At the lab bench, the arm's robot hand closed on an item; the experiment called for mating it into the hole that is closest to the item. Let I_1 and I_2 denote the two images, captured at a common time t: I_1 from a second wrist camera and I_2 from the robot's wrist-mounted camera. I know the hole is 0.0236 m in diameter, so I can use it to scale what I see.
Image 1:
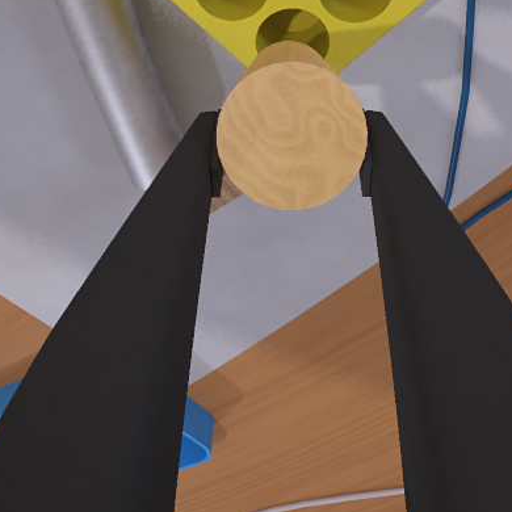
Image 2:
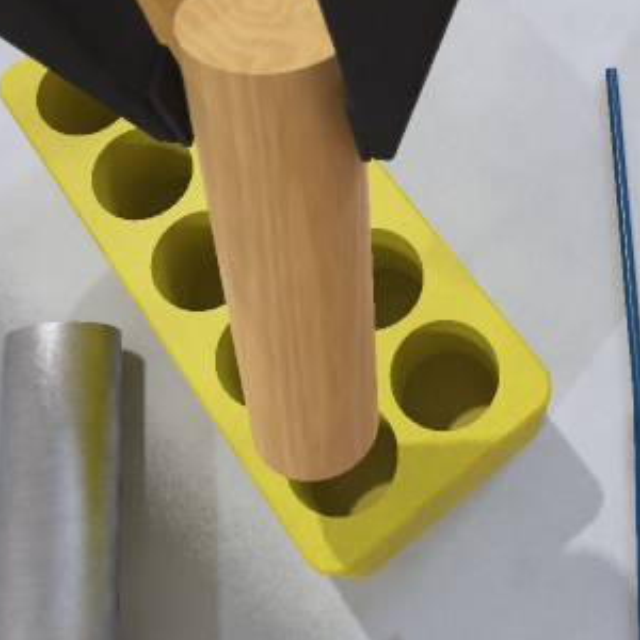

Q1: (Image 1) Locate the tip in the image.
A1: (288, 81)

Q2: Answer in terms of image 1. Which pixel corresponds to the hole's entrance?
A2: (292, 42)

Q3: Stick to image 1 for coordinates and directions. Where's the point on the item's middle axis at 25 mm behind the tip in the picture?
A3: (289, 91)

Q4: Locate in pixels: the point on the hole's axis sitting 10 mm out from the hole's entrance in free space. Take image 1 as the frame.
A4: (292, 56)

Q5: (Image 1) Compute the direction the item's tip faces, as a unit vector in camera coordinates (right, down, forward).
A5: [0.01, -0.13, 0.99]

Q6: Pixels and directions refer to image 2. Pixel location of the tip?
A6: (315, 422)

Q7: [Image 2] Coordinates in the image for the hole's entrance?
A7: (341, 456)

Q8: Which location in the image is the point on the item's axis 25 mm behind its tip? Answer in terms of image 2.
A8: (306, 339)

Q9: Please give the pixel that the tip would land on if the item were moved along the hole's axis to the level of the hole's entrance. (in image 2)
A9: (337, 444)

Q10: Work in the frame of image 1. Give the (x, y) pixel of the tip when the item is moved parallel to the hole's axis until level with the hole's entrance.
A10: (288, 35)

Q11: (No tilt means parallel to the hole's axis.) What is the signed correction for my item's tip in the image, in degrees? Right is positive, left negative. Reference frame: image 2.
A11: 2.7°

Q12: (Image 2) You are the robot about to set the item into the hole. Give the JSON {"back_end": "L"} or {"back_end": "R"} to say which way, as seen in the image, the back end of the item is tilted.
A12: {"back_end": "R"}

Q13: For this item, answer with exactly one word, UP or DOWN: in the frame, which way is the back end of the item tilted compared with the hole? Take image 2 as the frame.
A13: UP

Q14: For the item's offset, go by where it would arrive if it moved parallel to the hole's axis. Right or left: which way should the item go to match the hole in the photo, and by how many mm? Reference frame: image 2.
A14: Right, 1 mm

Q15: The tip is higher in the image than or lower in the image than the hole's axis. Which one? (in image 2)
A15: Higher

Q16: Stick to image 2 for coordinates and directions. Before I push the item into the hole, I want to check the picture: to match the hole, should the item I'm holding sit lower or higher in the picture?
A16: lower
